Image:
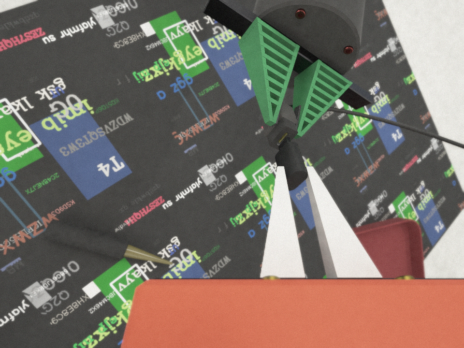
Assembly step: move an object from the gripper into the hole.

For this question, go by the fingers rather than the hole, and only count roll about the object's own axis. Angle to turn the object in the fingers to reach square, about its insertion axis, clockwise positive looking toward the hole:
-31°
